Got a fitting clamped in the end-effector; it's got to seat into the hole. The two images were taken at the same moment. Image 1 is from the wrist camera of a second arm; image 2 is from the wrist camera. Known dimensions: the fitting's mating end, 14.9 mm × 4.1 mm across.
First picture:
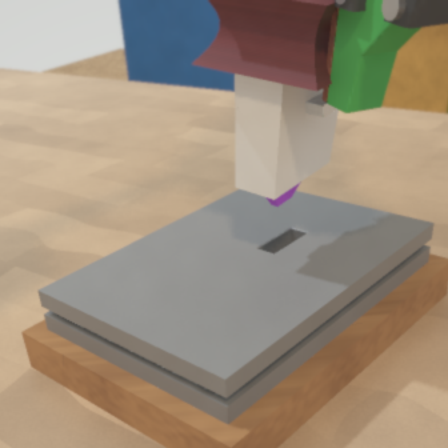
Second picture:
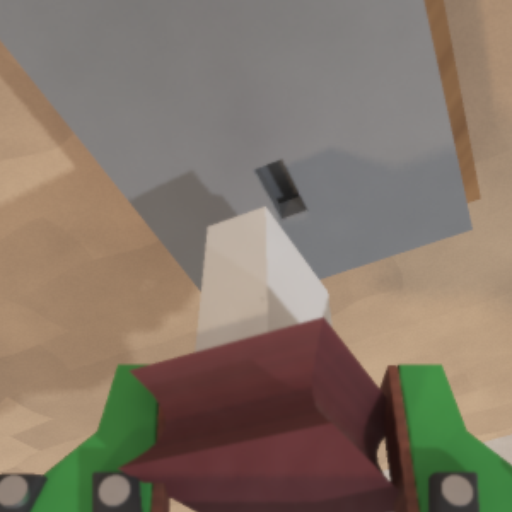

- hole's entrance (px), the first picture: [282, 239]
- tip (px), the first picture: [281, 201]
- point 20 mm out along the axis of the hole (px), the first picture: [282, 173]
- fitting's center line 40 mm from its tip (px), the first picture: [296, 44]
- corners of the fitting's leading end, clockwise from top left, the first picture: [271, 204], [285, 195], [291, 197], [277, 207]
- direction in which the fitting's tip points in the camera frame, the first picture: [0.00, 0.76, 0.64]
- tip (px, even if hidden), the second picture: [270, 231]
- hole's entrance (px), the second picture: [281, 191]
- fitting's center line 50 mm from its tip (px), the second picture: [277, 470]
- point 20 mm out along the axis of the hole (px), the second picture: [295, 261]
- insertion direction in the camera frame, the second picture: [-0.10, -0.78, 0.62]
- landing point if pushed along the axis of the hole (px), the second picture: [262, 182]
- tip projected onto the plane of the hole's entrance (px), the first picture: [281, 247]

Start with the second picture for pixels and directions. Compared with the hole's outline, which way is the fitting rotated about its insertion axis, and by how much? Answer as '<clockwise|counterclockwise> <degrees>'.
counterclockwise 5

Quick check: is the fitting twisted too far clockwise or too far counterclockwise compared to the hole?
counterclockwise

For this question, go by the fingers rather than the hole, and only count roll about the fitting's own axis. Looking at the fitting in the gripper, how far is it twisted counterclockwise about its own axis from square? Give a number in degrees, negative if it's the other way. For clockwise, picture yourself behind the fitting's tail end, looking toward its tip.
28

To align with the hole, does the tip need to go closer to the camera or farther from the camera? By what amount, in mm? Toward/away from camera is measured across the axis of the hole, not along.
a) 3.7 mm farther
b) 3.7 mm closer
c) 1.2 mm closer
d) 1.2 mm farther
a

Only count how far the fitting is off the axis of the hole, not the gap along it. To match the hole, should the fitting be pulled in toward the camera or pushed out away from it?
Pushed out

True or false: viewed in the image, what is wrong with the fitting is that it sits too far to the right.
False

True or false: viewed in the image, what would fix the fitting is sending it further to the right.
True

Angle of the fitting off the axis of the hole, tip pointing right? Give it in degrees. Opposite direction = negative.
6

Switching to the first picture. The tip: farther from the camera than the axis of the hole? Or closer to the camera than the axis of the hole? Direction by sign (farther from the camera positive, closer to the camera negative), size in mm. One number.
-5.3

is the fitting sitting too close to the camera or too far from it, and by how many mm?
too close to the camera, 5.3 mm

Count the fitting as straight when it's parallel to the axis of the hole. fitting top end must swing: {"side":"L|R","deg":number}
{"side":"L","deg":5}
